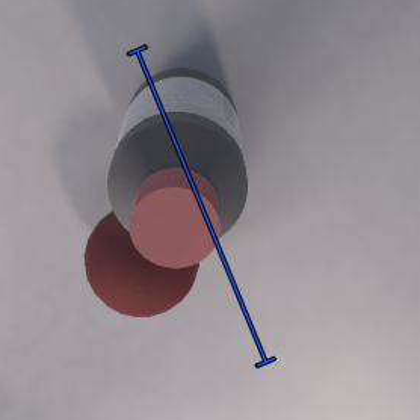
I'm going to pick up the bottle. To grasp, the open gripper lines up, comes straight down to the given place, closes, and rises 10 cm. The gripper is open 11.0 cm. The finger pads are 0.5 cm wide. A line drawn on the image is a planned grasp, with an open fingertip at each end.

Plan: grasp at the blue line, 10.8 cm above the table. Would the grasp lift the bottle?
No
